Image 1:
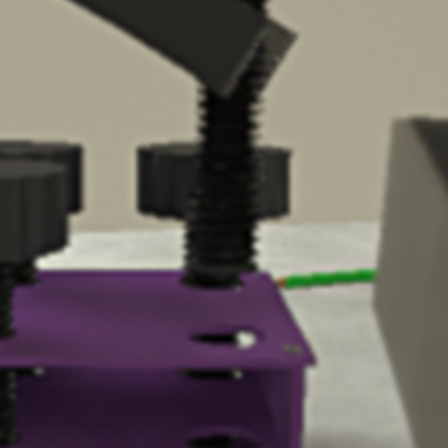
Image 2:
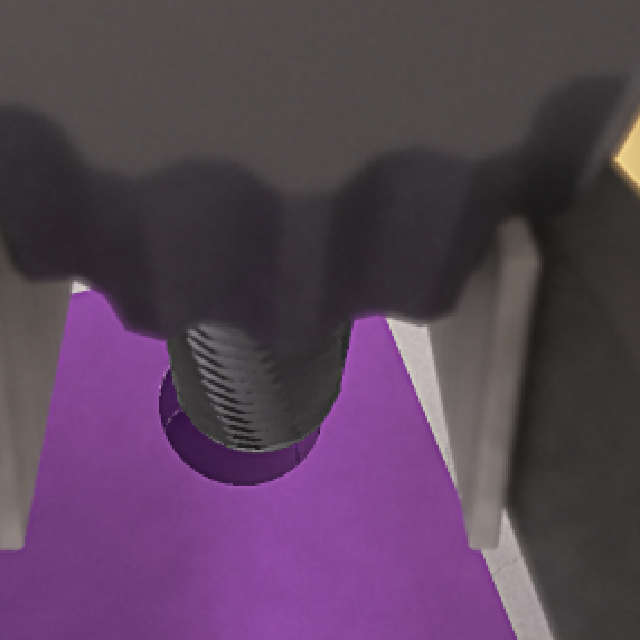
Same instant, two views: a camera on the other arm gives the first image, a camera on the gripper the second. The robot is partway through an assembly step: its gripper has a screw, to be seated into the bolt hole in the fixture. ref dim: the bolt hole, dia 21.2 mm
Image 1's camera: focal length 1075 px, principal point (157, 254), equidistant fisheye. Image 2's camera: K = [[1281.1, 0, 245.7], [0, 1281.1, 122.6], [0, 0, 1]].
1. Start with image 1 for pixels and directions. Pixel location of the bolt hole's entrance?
(226, 335)
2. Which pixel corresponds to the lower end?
(221, 269)
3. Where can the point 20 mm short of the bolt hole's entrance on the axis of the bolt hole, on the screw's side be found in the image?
(228, 258)
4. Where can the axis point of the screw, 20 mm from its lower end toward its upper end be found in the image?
(224, 190)
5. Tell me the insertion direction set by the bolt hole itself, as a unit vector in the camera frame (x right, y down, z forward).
[-0.01, 0.98, 0.18]
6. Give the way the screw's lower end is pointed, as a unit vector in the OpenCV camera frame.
[-0.04, 0.99, 0.11]
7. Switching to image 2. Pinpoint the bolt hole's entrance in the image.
(241, 401)
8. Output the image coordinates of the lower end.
(257, 371)
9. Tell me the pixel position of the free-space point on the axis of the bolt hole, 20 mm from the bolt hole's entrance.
(254, 350)
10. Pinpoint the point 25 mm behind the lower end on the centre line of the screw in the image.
(258, 289)
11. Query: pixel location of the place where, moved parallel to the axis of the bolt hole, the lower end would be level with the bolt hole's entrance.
(245, 414)
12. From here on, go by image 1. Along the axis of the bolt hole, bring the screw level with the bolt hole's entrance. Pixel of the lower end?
(219, 335)
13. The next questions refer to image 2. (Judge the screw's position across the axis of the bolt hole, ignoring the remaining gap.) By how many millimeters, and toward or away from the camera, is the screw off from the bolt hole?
1.4 mm toward the camera.
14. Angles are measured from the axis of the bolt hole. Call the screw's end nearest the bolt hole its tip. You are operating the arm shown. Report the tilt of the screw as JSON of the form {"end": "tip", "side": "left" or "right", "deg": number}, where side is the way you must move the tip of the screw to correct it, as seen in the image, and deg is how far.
{"end": "tip", "side": "left", "deg": 4}
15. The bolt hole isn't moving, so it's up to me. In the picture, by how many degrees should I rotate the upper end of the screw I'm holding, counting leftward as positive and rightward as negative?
-4°
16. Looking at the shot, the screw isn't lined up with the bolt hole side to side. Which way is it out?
Right
